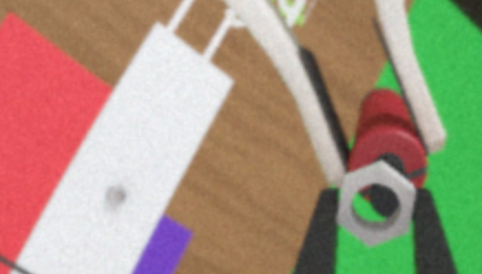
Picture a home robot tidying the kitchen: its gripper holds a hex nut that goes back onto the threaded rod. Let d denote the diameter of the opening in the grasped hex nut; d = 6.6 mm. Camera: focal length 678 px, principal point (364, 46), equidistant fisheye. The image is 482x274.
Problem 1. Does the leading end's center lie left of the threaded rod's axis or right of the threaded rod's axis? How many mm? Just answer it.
Left, 2.0 mm
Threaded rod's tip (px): (390, 199)
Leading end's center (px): (375, 198)
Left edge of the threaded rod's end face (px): (369, 199)
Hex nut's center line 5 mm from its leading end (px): (375, 207)
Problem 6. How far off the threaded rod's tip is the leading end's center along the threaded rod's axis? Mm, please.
Unclear when looking along the axis: probably 0 to 5 mm. A side view would help.
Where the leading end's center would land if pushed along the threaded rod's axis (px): (375, 198)
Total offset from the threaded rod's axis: 2.0 mm
